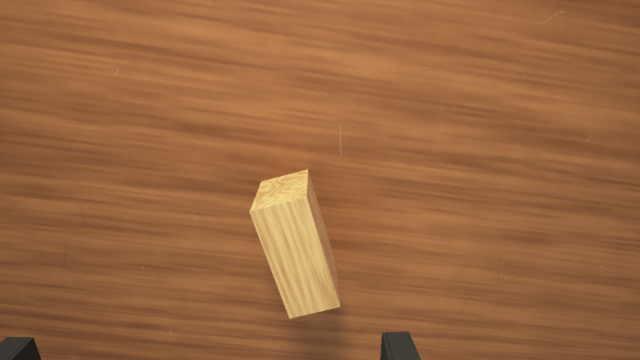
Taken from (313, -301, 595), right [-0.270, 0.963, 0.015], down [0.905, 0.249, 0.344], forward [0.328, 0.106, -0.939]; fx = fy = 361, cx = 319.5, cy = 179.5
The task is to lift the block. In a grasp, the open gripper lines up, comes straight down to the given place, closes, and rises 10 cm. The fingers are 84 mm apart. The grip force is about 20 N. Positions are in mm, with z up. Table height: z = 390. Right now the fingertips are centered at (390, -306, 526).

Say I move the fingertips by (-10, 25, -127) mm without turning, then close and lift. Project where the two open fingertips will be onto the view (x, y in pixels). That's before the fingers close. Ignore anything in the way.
(243, 177) and (389, 176)

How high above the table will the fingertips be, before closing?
9 mm

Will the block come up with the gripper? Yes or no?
Yes

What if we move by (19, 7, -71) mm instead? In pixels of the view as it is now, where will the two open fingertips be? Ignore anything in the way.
(168, 267) and (353, 265)

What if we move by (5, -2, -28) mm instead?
(96, 301) and (355, 298)

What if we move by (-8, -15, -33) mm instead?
(67, 251) and (328, 249)

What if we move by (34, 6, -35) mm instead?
(124, 353) and (349, 350)

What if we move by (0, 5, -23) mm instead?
(111, 302) and (381, 299)
